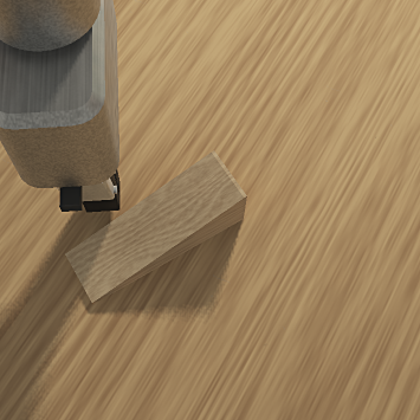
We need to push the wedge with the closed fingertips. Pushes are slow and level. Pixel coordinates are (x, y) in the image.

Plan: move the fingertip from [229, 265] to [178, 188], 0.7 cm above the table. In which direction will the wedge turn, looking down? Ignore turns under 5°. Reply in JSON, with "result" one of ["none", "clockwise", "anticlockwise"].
{"result": "anticlockwise"}
